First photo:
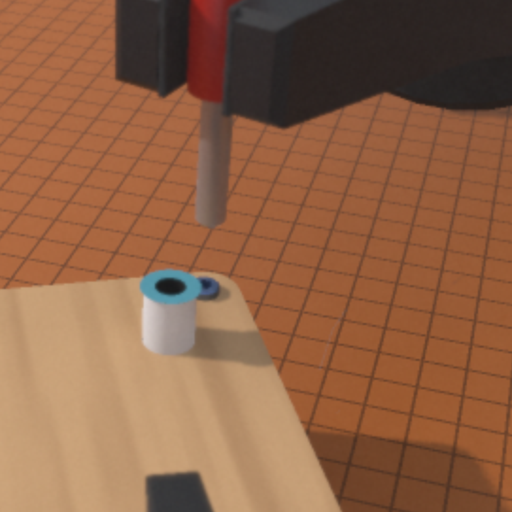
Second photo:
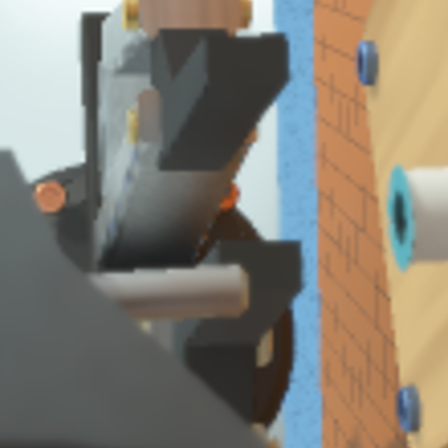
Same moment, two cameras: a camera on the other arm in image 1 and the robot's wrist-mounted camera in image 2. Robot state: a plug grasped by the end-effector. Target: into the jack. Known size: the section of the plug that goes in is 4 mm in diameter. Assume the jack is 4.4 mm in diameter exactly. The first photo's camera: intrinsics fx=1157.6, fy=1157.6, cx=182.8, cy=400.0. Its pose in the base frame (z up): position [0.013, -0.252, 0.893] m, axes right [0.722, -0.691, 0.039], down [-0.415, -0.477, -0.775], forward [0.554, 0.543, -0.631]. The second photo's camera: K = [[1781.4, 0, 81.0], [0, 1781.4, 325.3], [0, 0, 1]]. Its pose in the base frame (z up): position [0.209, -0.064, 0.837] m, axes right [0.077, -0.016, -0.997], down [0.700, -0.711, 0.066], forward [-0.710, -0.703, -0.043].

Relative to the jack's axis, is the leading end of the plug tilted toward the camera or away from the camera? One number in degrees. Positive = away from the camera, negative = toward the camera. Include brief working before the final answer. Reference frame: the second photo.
If it were straight, the plug would be seen about 82° from end-on
It's seen about 82° from end-on
Its rear end leans 82 - 82 = 0°
Answer: 0
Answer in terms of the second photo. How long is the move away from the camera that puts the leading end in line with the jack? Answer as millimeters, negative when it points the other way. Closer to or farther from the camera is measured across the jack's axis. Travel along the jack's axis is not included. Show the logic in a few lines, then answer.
The second photo: leading end at (246,289), jack at (400,217)
The first photo: leading end at (210,221), jack at (170,286)
Let g be the gap along the axis, d the offset away from the second photo's camera, and s the offset downward in the second photo
s ≈ 4.9 mm
In the second photo it looks 12.5 mm out along the axis: 0.98 g + 0.22 d = 12.5
In the first photo it looks 8.5 mm out along the axis: 0.83 g - 0.55 d - 0.03 s = 8.5
Solving: g = 12.2 mm, d = 2.6 mm
Answer: -2.6
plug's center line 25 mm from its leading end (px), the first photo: (222,31)
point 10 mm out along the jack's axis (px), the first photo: (173,222)
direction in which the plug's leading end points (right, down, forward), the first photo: [-0.04, 0.77, 0.63]
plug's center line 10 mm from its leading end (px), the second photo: (122,297)
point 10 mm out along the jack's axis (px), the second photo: (274,225)
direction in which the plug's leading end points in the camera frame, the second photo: [1.00, -0.07, 0.04]
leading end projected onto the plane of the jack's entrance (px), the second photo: (396,279)
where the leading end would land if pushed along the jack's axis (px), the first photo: (205,300)
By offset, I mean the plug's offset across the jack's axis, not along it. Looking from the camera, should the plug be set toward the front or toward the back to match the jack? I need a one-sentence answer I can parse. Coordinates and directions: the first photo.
It should be set toward the back.
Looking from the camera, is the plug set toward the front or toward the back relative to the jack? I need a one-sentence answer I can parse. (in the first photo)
It is set toward the front.
